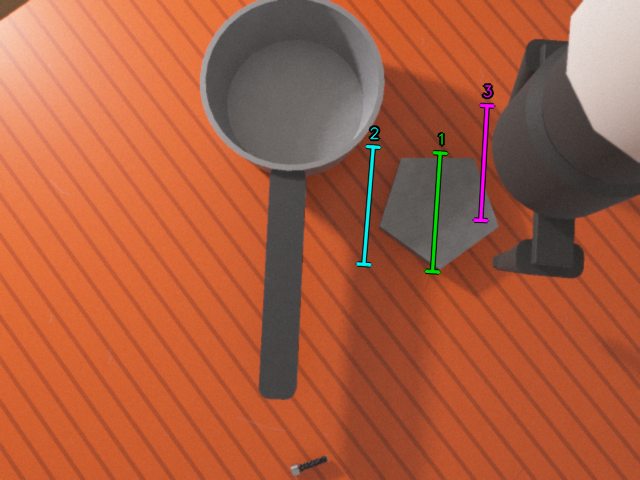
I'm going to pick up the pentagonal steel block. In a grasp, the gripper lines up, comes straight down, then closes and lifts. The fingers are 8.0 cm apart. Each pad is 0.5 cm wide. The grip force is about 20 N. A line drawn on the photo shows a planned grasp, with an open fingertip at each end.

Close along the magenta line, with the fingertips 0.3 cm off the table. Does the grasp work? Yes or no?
No
